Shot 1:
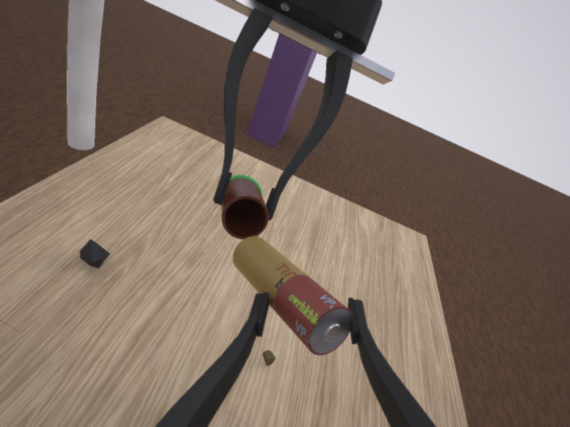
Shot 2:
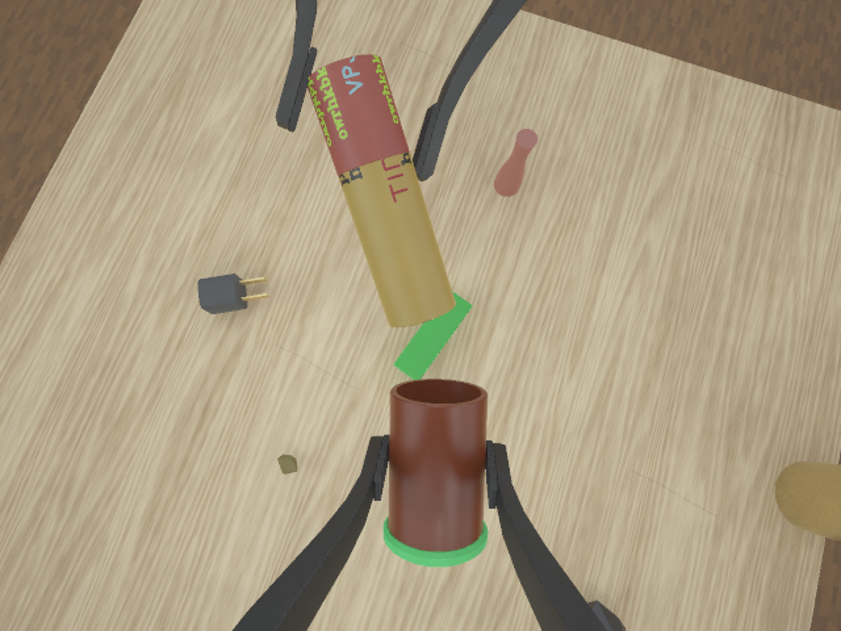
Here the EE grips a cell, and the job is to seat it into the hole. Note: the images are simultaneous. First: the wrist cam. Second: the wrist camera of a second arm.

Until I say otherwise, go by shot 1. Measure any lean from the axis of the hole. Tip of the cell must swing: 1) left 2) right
2
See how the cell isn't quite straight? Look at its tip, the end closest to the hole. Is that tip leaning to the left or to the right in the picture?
Left
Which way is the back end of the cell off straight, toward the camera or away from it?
Away from the camera, by 3.2°.
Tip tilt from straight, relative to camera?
3.2° toward the camera.
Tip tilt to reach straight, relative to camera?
3.2° away from the camera.
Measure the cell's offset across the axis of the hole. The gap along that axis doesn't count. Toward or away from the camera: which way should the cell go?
Toward the camera
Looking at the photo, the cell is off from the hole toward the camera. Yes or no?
No
